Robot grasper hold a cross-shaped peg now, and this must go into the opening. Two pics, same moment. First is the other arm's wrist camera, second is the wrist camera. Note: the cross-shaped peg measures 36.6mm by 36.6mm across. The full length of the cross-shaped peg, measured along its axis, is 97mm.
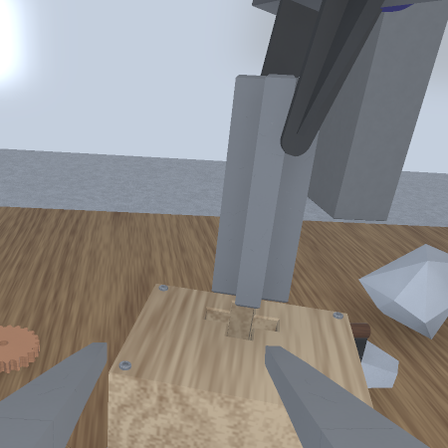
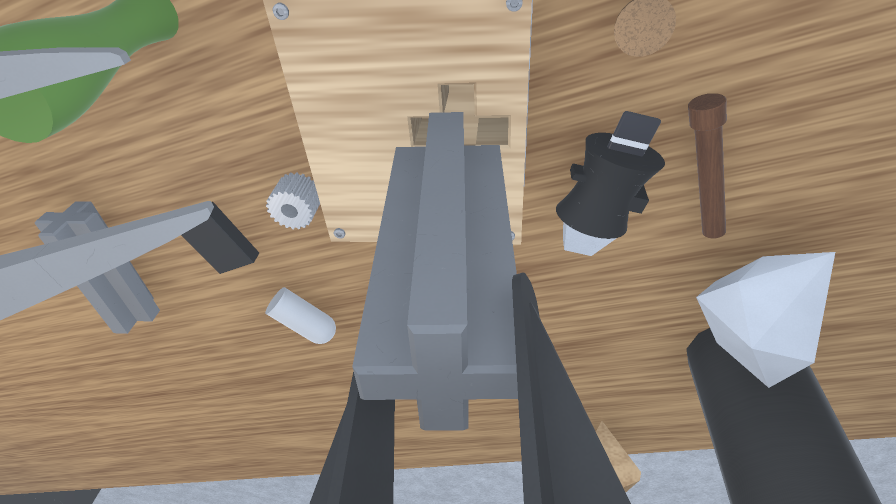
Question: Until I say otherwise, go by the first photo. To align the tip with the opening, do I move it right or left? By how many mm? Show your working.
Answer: Tip at [249, 294], opening at [241, 318]
Gap along the axis ≈ 16.1 mm
Pushed straight in, it lands at [244, 322]
Its miss has a component of 3.7 px right
Scale that way ≈ 1.98 px/mm
Offset = 3.7 / 1.98 = 1.9 mm
So: Left, 1.9 mm

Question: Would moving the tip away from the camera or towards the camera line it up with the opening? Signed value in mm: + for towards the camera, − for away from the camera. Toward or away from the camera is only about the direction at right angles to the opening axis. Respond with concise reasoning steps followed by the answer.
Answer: The first photo: tip at [249, 294], opening at [241, 318]
The second photo: tip at [448, 158], opening at [459, 132]
Let g be the gap along the axis, d the offset away from the first photo's camera, and s the offset to the right in the first photo
s ≈ 1.9 mm
In the first photo it looks 12.7 mm out along the axis: 0.87 g + 0.49 d = 12.7
In the second photo it looks -2.4 mm across the axis (right is positive): 0.98 d + 0.18 s = -2.4
Solving: g = 16.2 mm, d = -2.8 mm
So: -2.8

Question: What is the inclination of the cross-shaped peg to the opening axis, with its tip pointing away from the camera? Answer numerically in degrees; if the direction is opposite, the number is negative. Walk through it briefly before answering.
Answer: Tip at [249, 294]
50 mm back along its center line: [264, 192]
If it were straight, that would be at [267, 194]
The difference has a component of 2.4 px away from the camera
At about 0.56 px/mm, that's 2.4 / 0.56 = 4.3 mm
Its back end leans asin(4.3 / 50) = 5° that way, so its tip points towards the camera
So: -5

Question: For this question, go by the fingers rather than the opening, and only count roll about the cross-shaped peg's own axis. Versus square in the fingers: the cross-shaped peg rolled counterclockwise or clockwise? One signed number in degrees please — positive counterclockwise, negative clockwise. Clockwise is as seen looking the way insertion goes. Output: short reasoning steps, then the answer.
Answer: Across its tip, its midline runs from [215, 289] to [284, 299]
Square in the fingers, that would run from [216, 294] to [281, 294]
So it's rolled about 23° clockwise
So: -23

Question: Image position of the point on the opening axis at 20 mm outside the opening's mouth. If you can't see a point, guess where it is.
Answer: [247, 284]

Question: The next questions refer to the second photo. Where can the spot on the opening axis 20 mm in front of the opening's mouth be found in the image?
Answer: [454, 159]

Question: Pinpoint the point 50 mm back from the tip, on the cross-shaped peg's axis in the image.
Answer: [445, 246]

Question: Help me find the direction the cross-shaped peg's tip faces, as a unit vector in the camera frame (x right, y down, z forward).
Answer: [0.02, -0.64, 0.77]

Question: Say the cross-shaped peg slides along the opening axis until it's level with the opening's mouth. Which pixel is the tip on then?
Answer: [452, 136]
